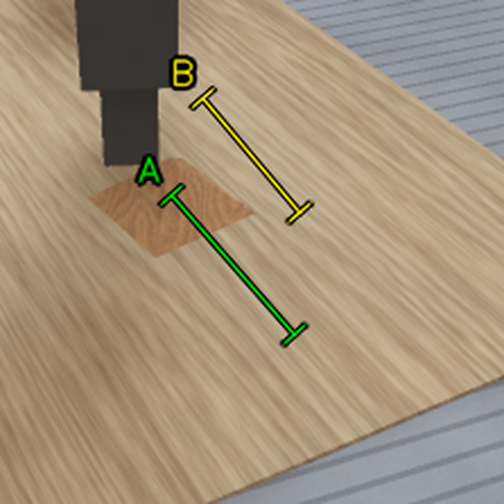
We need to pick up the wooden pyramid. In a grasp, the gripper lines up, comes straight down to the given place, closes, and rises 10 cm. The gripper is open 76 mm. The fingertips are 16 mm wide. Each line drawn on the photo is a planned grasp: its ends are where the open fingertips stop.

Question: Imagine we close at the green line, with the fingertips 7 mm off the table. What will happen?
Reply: A finger hits the wooden pyramid on the way in.
